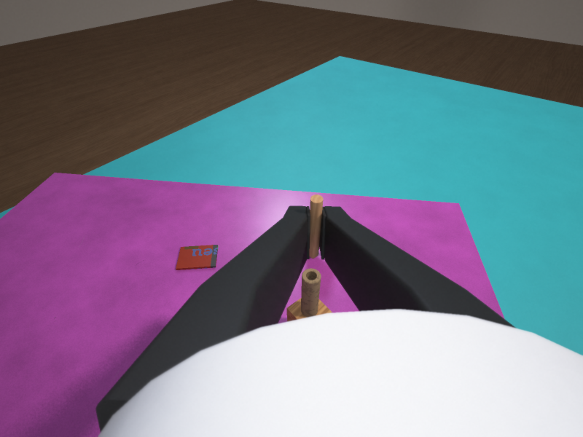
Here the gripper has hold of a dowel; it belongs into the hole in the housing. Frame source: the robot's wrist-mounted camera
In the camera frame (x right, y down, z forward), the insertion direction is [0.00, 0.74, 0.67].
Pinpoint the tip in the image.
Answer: [313, 257]
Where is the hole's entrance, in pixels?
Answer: [311, 275]
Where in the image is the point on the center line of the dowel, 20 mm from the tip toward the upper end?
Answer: [314, 229]
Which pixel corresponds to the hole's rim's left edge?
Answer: [306, 275]
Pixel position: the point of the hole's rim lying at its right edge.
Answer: [316, 275]
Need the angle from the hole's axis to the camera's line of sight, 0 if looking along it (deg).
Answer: 38
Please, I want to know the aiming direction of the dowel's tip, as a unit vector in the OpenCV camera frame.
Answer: [0.01, 0.71, 0.71]
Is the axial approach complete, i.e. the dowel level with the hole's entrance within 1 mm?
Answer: No
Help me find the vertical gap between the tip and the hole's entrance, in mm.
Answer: 19.6
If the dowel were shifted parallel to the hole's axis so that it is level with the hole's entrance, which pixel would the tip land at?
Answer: [311, 281]
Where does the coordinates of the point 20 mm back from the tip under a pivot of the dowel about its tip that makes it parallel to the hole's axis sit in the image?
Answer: [314, 227]
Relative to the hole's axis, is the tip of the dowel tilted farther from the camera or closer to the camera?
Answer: Farther
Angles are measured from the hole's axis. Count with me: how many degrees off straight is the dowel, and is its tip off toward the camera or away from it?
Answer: 3 degrees, away from the camera.
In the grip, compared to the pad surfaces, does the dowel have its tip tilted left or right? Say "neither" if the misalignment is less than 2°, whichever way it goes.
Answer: neither
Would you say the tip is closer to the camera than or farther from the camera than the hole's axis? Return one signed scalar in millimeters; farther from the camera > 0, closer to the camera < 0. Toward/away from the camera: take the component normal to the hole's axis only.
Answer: -4.1
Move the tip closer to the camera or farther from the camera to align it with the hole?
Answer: Farther
